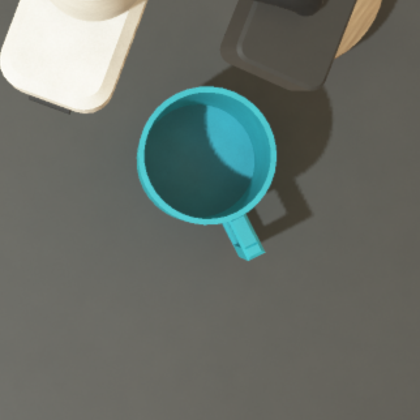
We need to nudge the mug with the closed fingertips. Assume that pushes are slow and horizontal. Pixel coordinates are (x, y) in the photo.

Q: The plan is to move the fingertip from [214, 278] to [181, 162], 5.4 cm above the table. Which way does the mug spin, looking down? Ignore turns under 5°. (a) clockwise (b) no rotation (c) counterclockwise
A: a
